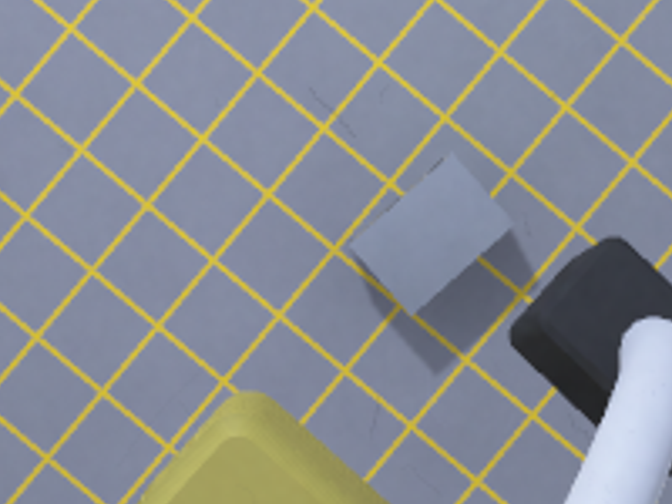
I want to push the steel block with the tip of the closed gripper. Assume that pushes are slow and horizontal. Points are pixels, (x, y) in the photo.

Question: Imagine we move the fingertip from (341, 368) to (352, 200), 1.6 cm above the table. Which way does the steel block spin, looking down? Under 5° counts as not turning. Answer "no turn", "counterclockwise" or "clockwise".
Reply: clockwise
